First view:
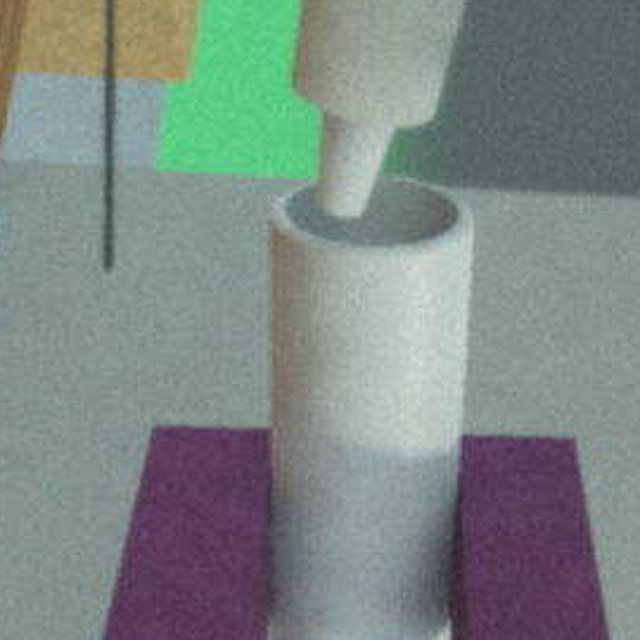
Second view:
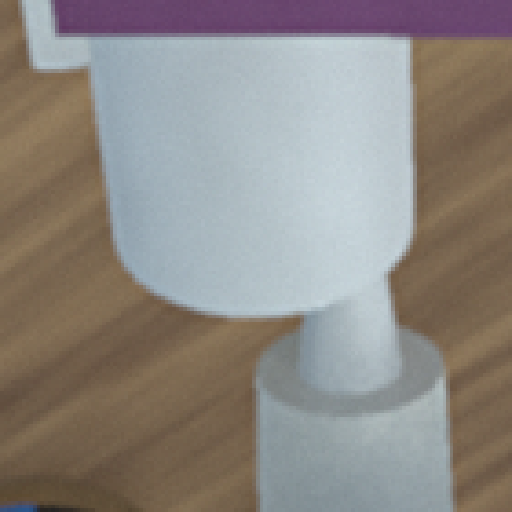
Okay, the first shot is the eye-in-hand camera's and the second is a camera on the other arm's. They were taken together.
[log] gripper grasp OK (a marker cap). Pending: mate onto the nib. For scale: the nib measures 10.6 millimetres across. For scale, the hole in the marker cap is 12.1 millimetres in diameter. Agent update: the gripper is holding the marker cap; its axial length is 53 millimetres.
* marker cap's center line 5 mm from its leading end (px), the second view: [257, 139]
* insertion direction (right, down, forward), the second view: [0.00, 0.86, 0.51]
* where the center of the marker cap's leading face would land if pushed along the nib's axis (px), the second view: [266, 251]

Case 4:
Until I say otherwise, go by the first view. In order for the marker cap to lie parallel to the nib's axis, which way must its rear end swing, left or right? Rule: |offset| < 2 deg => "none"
left
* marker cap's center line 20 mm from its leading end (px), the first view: [365, 457]
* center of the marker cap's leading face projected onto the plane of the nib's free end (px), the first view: [376, 193]
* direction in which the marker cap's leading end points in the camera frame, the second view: [-0.01, 0.76, 0.65]

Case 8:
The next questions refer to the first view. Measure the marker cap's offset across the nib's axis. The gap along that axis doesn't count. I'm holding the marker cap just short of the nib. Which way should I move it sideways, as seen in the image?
Left.

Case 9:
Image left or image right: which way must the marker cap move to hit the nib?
Image left

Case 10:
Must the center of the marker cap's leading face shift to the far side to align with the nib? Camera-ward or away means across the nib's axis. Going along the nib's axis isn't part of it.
no
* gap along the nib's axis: 1.3 mm
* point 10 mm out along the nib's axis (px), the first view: [312, 336]
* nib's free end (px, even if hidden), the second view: [344, 228]
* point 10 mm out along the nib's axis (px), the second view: [336, 35]
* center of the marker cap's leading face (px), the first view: [372, 210]
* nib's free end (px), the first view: [339, 206]
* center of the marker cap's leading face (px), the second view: [265, 227]

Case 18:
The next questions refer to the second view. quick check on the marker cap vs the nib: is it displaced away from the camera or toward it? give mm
toward the camera, 2.1 mm
